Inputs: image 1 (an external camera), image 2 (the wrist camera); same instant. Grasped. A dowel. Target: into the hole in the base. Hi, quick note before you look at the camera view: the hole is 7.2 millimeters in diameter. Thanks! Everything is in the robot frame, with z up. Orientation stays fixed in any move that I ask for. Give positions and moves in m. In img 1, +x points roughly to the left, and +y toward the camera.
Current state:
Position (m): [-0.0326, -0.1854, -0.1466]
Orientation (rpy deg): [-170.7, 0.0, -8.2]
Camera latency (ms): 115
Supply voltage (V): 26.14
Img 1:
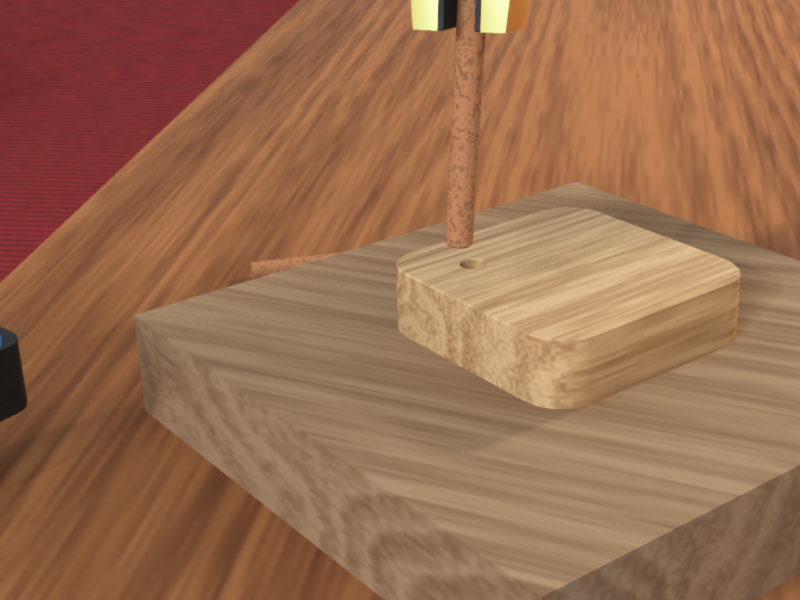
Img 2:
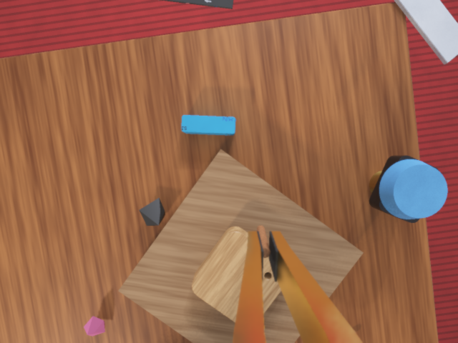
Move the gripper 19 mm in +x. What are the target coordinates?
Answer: [-0.0136, -0.1854, -0.1466]
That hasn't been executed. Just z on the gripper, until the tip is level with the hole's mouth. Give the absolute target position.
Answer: [-0.0326, -0.1854, -0.1741]
